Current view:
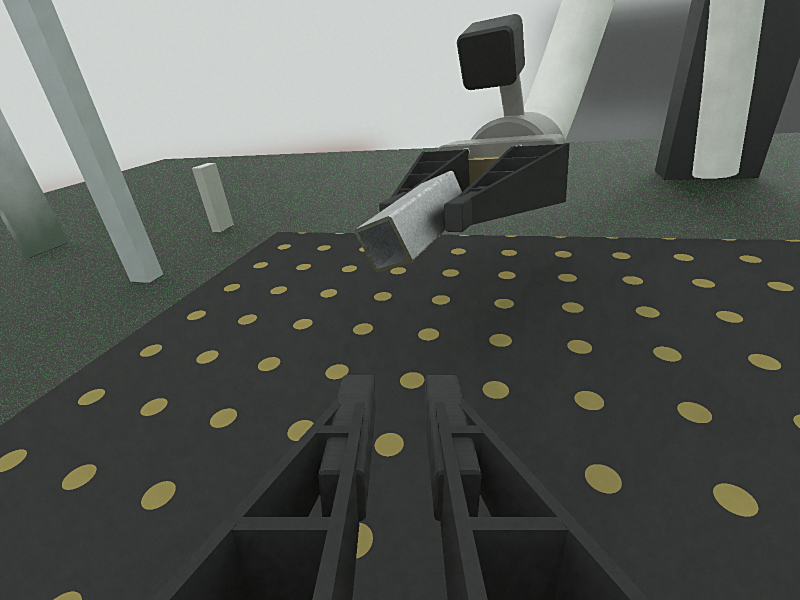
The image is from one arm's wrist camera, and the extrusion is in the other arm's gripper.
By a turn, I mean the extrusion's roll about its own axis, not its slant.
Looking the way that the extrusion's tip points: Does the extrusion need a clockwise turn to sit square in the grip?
No
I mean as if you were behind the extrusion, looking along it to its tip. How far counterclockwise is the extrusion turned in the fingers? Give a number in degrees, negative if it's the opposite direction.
-20
